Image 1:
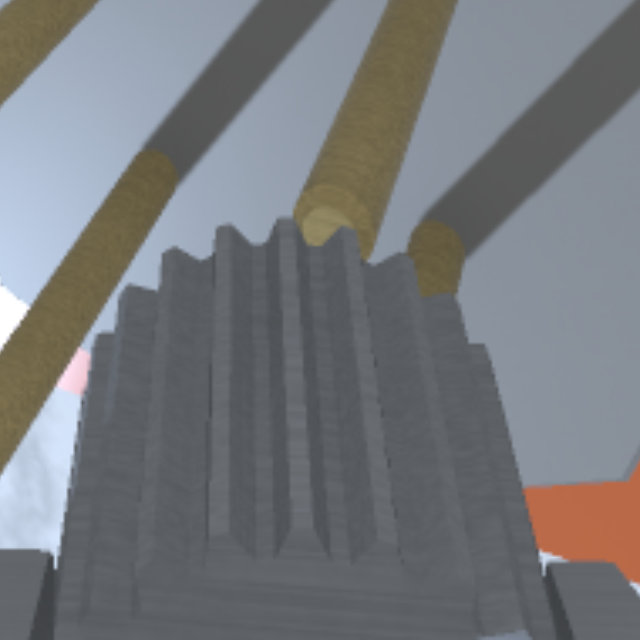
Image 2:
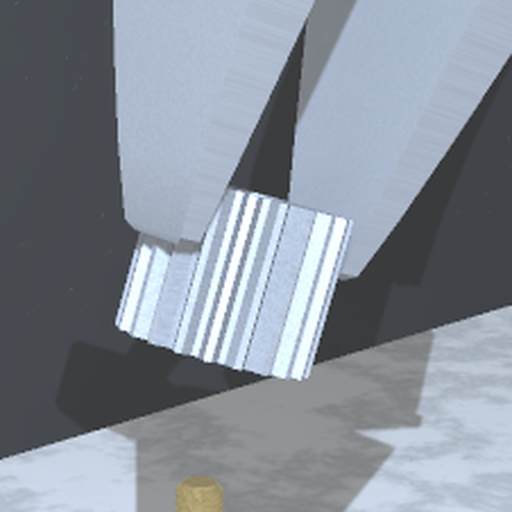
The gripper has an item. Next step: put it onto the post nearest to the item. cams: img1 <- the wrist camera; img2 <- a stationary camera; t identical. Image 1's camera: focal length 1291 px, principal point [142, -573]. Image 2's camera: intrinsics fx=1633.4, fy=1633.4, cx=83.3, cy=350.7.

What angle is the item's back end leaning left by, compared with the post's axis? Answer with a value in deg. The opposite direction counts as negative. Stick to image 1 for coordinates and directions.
-17.4
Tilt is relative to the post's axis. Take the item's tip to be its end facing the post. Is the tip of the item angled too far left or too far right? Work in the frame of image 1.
Too far left
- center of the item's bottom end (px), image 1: [290, 418]
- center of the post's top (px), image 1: [330, 236]
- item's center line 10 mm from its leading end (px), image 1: [297, 574]
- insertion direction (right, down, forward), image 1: [0.37, -0.02, 0.93]
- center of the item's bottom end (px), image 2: [211, 350]
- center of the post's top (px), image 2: [199, 481]
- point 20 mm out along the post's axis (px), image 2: [199, 332]
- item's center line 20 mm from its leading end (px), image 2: [254, 197]
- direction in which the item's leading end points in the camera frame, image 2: [-0.26, 0.96, 0.14]
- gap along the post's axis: 17.5 mm
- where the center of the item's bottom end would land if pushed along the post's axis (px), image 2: [210, 479]
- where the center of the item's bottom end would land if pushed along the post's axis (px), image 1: [354, 242]
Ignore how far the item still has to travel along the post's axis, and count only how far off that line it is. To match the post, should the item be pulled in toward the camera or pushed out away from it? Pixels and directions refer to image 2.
Pulled in
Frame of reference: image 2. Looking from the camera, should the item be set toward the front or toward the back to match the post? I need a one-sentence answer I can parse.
It should be set toward the front.
